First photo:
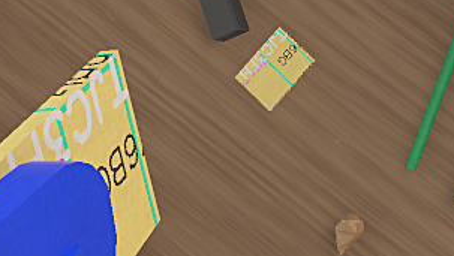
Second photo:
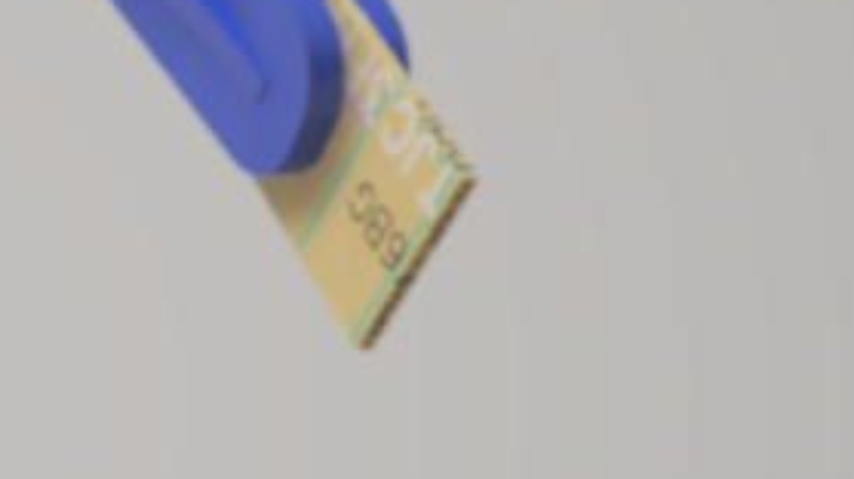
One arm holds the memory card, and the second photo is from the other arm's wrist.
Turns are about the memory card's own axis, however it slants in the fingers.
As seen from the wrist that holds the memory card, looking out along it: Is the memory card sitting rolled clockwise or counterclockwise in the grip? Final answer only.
counterclockwise

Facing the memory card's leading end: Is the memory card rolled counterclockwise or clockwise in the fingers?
clockwise

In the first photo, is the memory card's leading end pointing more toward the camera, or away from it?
away

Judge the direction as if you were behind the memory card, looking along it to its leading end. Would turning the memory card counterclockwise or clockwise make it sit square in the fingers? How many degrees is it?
clockwise, 5°
